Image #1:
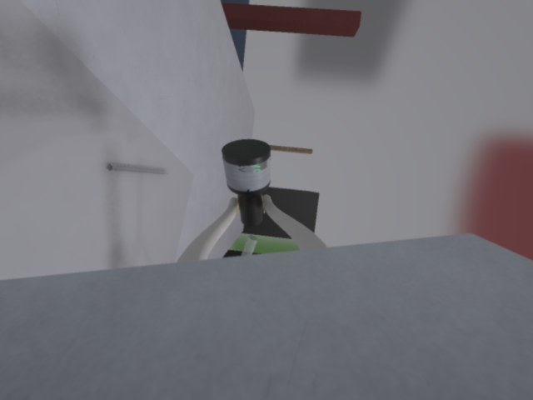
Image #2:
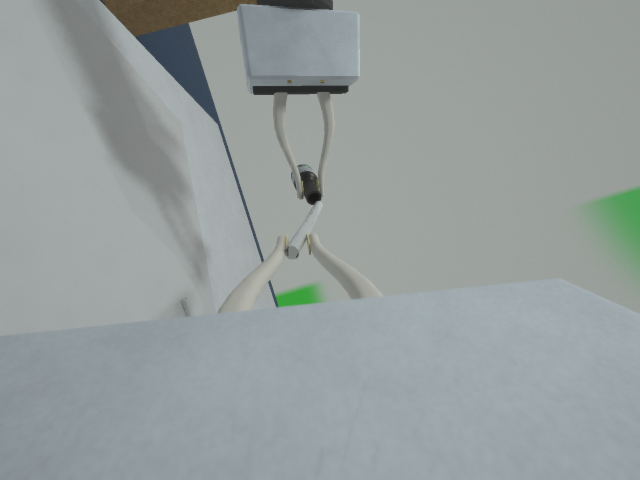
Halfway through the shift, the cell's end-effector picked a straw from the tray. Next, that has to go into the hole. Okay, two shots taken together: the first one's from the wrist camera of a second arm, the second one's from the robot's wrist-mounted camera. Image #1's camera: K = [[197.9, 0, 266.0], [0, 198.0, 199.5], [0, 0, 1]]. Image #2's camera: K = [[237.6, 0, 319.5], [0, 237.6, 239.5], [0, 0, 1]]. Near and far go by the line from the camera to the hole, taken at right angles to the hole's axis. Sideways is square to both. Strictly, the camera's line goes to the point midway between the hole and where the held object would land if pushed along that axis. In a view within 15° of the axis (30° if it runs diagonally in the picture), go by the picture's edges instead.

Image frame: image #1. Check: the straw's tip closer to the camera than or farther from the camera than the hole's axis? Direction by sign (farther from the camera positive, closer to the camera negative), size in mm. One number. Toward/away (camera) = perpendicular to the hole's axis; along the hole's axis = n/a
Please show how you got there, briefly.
Image #1: tip at (253, 237), hole at (251, 218)
Image #2: tip at (318, 205), hole at (314, 198)
Let g be the gap along the axis, d the offset away from image #1's camera, and s the offset to the right in image #1
s ≈ -0.2 mm
In image #1 it looks 17.9 mm out along the axis: 0.72 g - 0.7 d = 17.9
In image #2 it looks 9.3 mm out along the axis: 0.53 g + 0.77 d + 0.35 s = 9.3
Solving: g = 22.0 mm, d = -3.0 mm
So: -3.0
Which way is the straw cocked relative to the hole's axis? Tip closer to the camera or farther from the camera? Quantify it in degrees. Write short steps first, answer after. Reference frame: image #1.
Tip at (253, 237)
10 mm back along its center line: (249, 246)
If it were straight, that would be at (253, 244)
The difference has a component of 2.6 px closer to the camera
At about 0.84 px/mm, that's 2.6 / 0.84 = 3.1 mm
Its back end leans asin(3.1 / 10) = 18° that way, so its tip points farther from the camera
So: Farther, 18°
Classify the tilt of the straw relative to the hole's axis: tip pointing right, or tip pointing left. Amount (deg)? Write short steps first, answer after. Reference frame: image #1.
Tip at (253, 237)
10 mm back along its center line: (249, 246)
If it were straight, that would be at (253, 244)
The difference has a component of 3.9 px left
At about 1.05 px/mm, that's 3.9 / 1.05 = 3.7 mm
Its back end leans asin(3.7 / 10) = 22° that way, so its tip points right
So: Right, 22°
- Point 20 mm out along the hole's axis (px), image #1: (252, 233)
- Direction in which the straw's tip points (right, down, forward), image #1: [0.33, -0.90, -0.29]
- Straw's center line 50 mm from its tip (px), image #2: (312, 216)
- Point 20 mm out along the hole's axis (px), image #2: (318, 206)
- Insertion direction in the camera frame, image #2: [-0.27, -0.61, 0.75]
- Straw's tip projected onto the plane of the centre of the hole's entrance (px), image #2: (313, 195)
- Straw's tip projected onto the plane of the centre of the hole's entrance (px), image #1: (251, 221)
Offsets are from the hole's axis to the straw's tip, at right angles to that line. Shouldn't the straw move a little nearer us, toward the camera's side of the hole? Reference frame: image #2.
No
